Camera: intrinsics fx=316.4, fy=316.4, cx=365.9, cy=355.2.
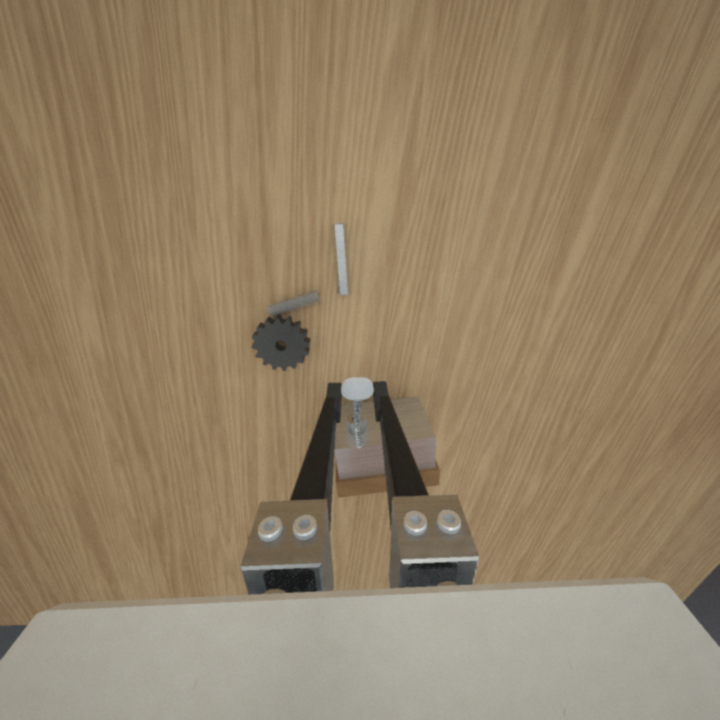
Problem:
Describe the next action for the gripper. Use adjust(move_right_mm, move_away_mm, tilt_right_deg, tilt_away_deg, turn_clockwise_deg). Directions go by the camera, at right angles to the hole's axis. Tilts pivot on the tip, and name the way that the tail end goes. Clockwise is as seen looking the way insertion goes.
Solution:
adjust(0.2, 25.5, -4, 0, 0)
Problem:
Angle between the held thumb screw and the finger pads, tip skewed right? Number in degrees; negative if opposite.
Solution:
0
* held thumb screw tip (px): (358, 445)
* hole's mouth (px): (355, 418)
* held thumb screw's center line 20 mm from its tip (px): (357, 415)
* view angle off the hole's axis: 53°
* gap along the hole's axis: 0.9 mm
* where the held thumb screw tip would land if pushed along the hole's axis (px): (358, 446)
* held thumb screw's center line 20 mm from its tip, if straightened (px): (355, 415)
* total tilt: 4°
